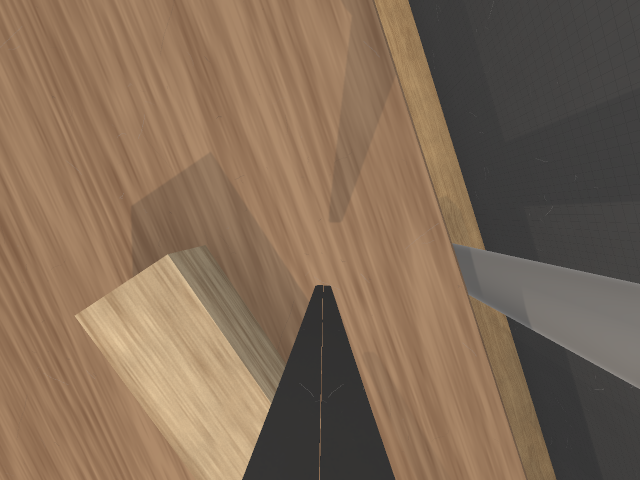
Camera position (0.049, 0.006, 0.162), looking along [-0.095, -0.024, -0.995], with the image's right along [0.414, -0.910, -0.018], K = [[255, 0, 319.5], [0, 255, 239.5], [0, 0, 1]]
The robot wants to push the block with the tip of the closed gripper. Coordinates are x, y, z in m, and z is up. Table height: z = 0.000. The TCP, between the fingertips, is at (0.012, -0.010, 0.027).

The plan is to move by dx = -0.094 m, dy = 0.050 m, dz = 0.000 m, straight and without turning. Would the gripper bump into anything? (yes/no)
yes
